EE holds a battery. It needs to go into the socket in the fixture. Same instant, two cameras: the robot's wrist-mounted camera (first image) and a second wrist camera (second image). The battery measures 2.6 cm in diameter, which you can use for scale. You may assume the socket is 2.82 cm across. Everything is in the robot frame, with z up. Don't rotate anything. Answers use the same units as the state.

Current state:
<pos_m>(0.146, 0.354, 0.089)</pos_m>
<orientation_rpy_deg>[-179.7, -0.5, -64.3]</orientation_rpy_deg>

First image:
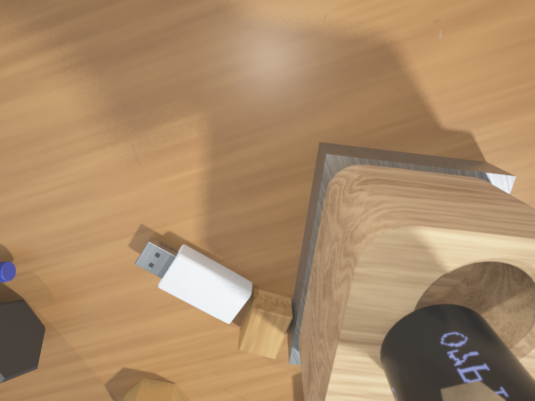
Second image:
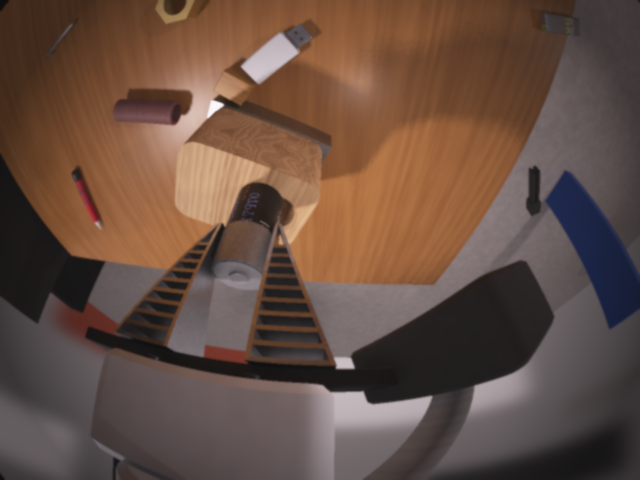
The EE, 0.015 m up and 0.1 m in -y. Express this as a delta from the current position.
(0.000, -0.100, 0.015)
